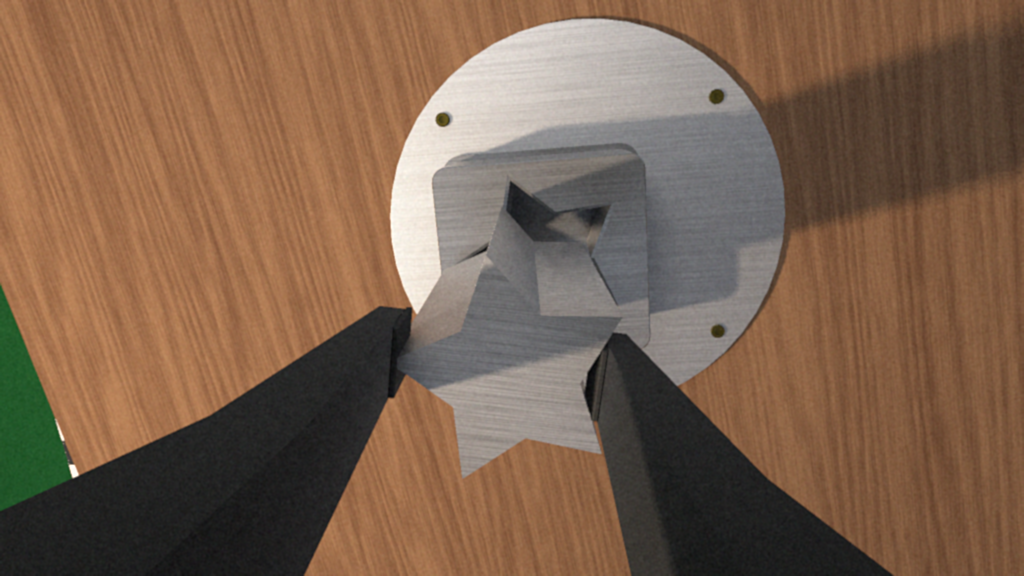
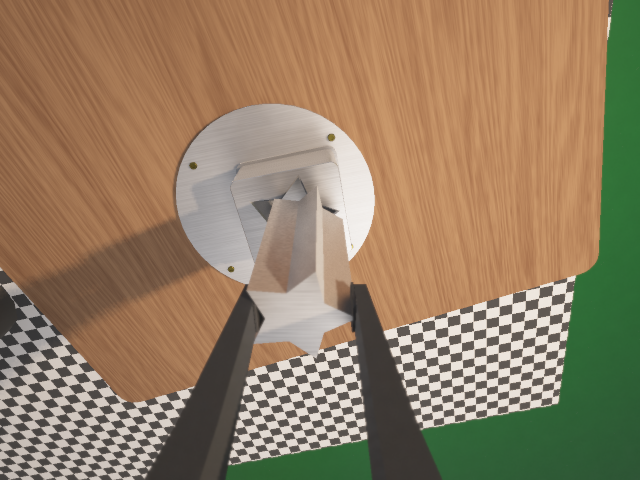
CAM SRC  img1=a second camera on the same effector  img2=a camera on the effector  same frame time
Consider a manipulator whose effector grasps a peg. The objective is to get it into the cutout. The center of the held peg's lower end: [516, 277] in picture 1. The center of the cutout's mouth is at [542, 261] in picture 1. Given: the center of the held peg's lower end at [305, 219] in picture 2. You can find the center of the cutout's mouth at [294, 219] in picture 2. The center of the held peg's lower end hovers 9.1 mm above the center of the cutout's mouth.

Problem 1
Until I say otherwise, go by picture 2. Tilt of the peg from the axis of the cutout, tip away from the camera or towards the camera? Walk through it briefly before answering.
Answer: Tip at [305, 219]
50 mm back along its center line: [302, 264]
If it were straight, that would be at [306, 262]
The difference has a component of 2.7 px away from the camera
At about 1.85 px/mm, that's 2.7 / 1.85 = 1.5 mm
Its back end leans asin(1.5 / 50) = 2° that way, so its tip points towards the camera
Answer: towards
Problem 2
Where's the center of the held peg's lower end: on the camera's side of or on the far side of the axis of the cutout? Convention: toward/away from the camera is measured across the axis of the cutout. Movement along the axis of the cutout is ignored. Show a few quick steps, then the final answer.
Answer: Tip at [305, 219], cutout at [294, 219]
Gap along the axis ≈ 9.1 mm
Pushed straight in, it lands at [305, 213]
Its miss has a component of 6.7 px towards the camera
Scale that way ≈ 1.49 px/mm
Offset = 6.7 / 1.49 = 4.5 mm
Answer: camera's side
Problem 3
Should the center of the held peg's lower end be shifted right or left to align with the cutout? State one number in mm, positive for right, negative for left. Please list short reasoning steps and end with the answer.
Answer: Tip at [305, 219], cutout at [294, 219]
Gap along the axis ≈ 9.1 mm
Pushed straight in, it lands at [305, 213]
Its miss has a component of 11.5 px right
Scale that way ≈ 1.62 px/mm
Offset = 11.5 / 1.62 = 7.1 mm
Answer: -7.1
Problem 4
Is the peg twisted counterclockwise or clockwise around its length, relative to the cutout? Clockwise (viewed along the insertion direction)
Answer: clockwise
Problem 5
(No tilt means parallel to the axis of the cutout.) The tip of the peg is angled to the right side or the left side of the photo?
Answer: It is angled to the right side.
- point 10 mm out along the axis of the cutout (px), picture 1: [542, 267]
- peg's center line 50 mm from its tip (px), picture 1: [514, 321]
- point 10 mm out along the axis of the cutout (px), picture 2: [293, 226]
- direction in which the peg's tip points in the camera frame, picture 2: [0.00, -0.48, 0.88]
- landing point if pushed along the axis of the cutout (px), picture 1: [518, 271]
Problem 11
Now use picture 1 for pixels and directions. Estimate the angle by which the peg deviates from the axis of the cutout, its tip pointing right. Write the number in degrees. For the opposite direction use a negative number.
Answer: -3
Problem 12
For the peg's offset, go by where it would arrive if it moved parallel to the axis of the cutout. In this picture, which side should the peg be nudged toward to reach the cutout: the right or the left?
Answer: It should be nudged toward the right.
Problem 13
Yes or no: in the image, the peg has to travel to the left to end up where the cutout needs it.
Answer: No
